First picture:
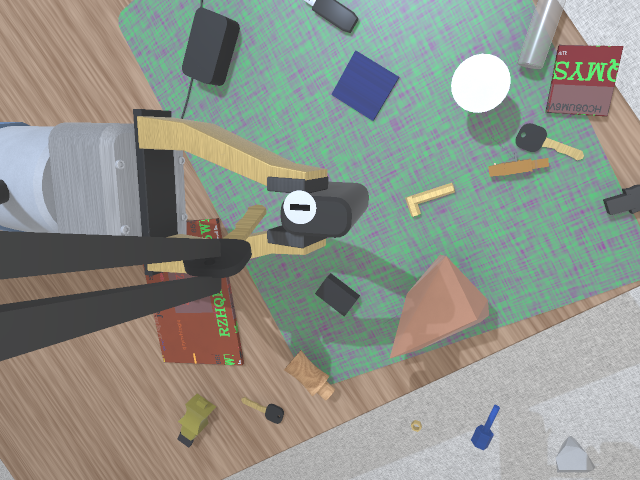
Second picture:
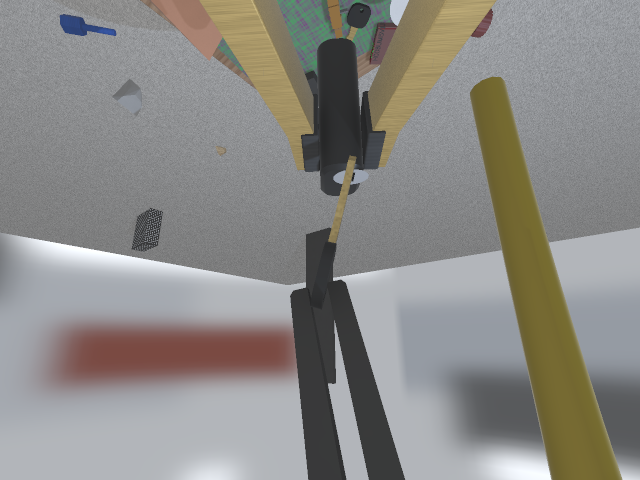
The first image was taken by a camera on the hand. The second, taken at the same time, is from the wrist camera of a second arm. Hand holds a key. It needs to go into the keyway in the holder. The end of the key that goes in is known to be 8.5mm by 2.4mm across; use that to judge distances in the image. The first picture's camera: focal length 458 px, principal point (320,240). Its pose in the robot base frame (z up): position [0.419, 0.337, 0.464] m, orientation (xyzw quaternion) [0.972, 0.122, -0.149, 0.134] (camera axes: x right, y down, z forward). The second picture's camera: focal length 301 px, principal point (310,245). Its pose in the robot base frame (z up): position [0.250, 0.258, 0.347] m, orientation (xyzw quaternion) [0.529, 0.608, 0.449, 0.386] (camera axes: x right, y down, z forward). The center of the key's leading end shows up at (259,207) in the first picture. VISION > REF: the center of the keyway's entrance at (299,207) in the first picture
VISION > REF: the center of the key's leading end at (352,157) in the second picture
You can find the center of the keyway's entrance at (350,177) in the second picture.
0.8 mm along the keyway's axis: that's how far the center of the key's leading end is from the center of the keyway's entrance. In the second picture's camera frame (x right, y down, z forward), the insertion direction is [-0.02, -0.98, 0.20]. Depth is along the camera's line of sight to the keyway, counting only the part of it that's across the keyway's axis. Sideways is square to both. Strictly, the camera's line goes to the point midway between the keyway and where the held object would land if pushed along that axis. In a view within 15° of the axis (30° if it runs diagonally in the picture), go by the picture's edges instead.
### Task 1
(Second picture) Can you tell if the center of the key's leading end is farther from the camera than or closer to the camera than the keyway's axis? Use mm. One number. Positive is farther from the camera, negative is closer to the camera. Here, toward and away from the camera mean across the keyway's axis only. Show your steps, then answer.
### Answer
The second picture: leading end at (352,157), keyway at (350,177)
The first picture: leading end at (259,207), keyway at (299,207)
Let g be the gap along the axis, d the offset away from the second picture's camera, and s the offset to the right in the second picture
s ≈ 1.1 mm
In the second picture it looks -6.6 mm out along the axis: 0.91 g + 0.41 d = -6.6
In the first picture it looks 15.2 mm out along the axis: 0.31 g - 0.86 d - 0.41 s = 15.2
Solving: g = 0.8 mm, d = -17.9 mm
Answer: -17.9

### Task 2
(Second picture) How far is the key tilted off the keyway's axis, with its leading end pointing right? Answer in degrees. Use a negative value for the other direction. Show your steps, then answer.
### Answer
Leading end at (352,157)
50 mm back along its center line: (318,296)
If it were straight, that would be at (360,301)
The difference has a component of 41.0 px left
At about 3.11 px/mm, that's 41.0 / 3.11 = 13.2 mm
Its back end leans asin(13.2 / 50) = 15° that way, so its leading end points right
Answer: 15

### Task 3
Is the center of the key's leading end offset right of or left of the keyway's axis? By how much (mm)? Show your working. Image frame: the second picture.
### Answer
Leading end at (352,157), keyway at (350,177)
Gap along the axis ≈ 0.8 mm
Pushed straight in, it lands at (352,155)
Its miss has a component of 2.9 px right
Scale that way ≈ 2.64 px/mm
Offset = 2.9 / 2.64 = 1.1 mm
Answer: Right, 1.1 mm

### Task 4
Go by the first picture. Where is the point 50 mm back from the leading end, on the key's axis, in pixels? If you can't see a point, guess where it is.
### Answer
(209,267)

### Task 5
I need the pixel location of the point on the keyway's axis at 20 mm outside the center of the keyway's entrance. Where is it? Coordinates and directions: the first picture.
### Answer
(285,215)

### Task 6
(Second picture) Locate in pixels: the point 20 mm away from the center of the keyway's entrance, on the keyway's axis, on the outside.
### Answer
(353,224)

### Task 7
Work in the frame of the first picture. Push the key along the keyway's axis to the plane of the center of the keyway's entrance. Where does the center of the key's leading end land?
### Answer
(260,206)
